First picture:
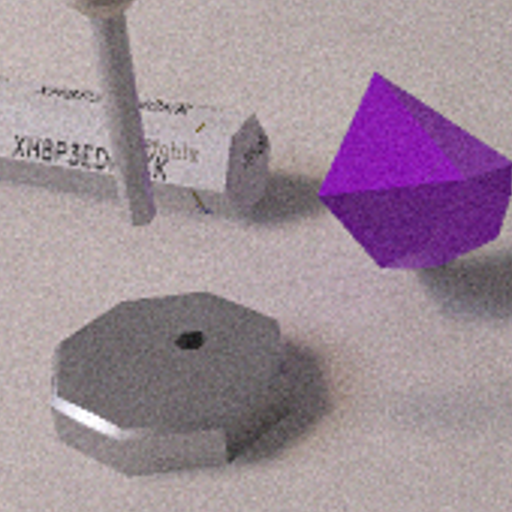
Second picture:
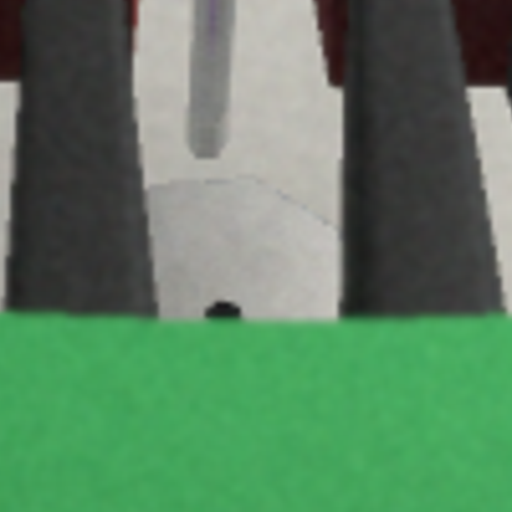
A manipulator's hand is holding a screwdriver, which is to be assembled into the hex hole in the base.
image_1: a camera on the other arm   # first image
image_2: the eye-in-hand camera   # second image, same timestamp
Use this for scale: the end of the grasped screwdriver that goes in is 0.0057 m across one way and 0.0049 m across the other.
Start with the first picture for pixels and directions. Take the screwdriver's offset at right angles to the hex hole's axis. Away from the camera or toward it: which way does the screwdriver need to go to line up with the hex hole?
away
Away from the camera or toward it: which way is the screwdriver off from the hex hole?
toward
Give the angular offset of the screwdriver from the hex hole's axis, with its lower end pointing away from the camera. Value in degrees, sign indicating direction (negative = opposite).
2
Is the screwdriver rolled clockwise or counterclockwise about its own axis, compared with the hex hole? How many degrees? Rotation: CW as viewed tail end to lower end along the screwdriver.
Unclear from this view: probably between 2° counterclockwise and 36° counterclockwise. A closer look or another angle would help.
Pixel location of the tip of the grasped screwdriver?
[139, 219]
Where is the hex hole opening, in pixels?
[191, 340]
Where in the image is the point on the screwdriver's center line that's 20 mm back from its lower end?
[121, 109]
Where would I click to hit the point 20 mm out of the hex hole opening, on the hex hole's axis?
[177, 249]
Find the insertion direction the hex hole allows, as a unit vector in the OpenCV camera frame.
[0.05, 0.78, 0.62]
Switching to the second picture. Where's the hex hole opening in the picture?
[224, 316]
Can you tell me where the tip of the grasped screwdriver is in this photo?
[206, 146]
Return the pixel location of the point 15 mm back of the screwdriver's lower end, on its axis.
[210, 80]
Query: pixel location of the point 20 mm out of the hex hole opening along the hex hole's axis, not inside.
[234, 249]
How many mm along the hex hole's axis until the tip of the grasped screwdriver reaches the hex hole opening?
32 mm
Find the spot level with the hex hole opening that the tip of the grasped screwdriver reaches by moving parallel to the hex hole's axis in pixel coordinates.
[192, 263]
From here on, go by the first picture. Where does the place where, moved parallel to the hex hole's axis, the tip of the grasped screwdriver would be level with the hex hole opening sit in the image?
[166, 375]
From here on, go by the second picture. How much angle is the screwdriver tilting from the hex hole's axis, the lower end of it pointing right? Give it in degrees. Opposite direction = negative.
2
